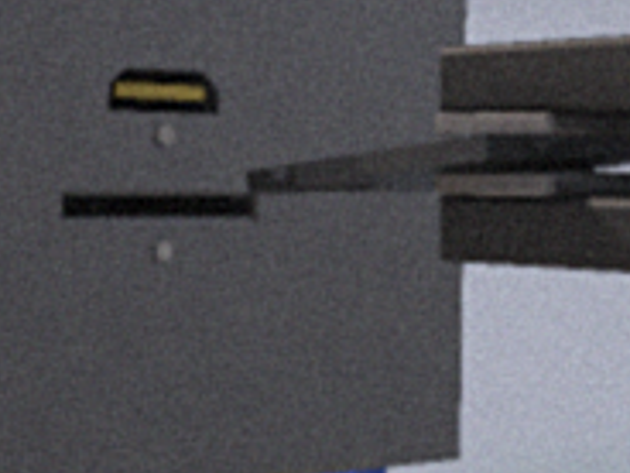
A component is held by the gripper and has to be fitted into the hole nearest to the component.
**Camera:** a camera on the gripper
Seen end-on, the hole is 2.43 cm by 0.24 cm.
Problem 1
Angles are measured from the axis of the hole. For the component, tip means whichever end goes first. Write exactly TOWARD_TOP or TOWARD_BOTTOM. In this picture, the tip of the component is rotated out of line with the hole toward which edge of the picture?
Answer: TOWARD_BOTTOM
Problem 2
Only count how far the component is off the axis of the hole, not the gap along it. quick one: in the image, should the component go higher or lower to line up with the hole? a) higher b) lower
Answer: b
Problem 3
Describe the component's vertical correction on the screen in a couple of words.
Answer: Move it down
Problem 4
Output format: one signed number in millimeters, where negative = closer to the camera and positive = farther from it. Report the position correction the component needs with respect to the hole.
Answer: -2.2
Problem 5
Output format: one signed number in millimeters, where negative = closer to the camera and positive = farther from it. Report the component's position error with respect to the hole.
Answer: 2.2
